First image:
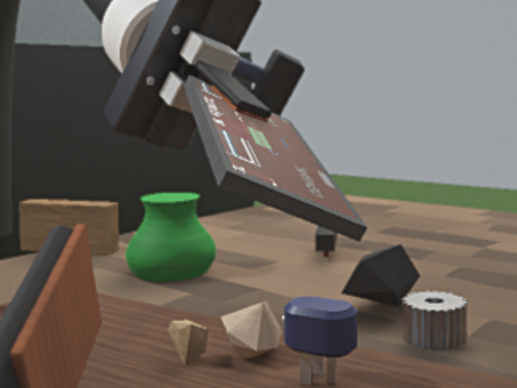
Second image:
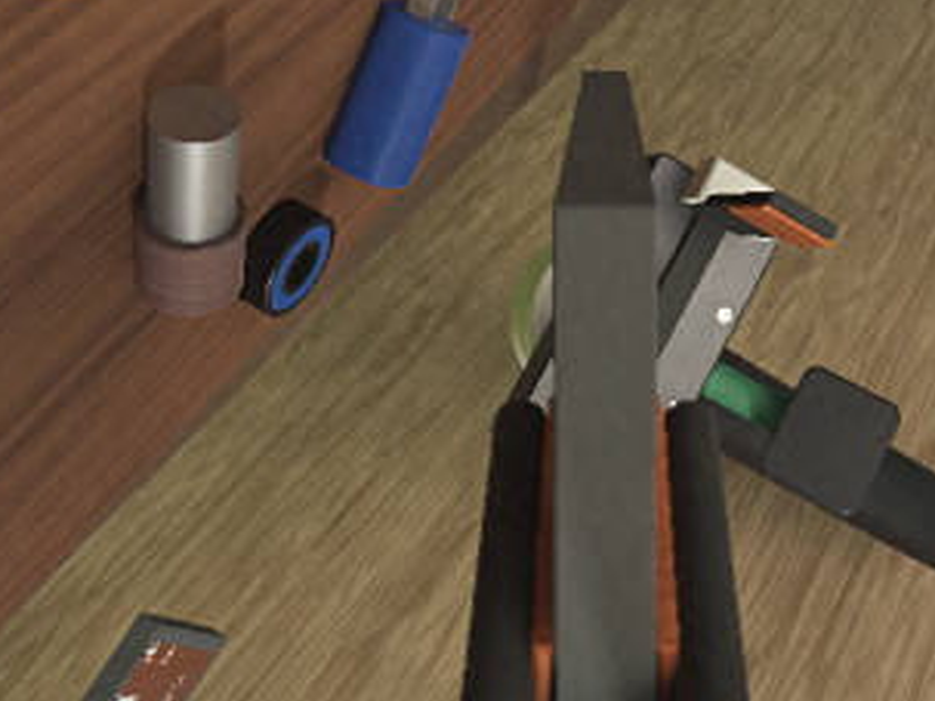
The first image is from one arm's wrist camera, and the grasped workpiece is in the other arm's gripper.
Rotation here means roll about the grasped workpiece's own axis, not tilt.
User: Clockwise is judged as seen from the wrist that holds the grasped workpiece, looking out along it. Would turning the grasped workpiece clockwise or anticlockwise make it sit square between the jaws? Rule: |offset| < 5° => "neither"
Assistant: neither
